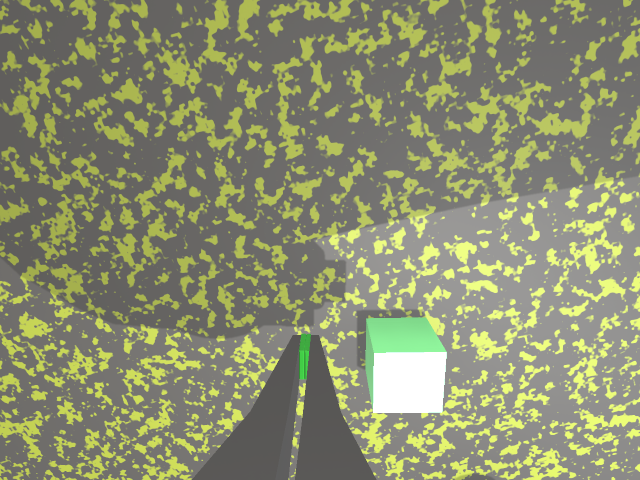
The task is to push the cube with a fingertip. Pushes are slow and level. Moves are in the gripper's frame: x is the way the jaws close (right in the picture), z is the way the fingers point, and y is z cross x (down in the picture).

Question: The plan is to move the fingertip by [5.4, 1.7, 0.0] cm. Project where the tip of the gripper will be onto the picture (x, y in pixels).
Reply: [410, 377]

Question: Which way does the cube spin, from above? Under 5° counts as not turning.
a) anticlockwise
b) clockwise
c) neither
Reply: c

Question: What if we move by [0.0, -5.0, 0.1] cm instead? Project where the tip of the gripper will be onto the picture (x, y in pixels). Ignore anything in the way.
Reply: [305, 252]

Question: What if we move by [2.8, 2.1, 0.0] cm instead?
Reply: [360, 383]

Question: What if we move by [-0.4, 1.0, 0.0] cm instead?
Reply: [298, 364]
